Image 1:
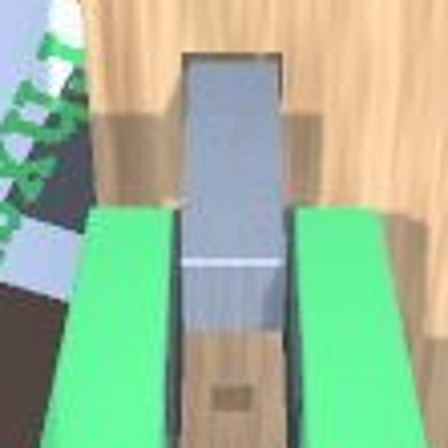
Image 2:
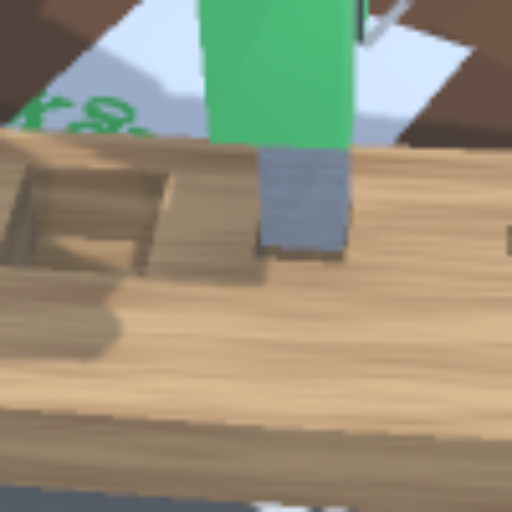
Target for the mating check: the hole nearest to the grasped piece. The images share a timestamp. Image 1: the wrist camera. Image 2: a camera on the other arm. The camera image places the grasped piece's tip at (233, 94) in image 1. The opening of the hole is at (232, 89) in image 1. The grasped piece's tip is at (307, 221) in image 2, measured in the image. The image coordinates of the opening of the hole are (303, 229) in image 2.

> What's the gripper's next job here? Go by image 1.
It's lined up and straight, so guide it straight in.
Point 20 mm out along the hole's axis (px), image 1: (231, 239)
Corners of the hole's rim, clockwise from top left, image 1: (182, 51), (282, 51), (280, 126), (184, 126)
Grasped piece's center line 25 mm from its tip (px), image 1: (233, 289)
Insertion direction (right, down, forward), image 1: [0.01, -0.56, 0.83]
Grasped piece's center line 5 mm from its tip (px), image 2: (306, 187)
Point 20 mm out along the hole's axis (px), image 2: (297, 86)
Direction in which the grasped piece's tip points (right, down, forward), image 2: [0.02, 0.73, 0.68]
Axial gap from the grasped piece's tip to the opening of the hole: 1.3 mm
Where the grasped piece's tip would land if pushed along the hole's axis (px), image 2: (307, 230)
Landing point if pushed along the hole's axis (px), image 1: (233, 86)
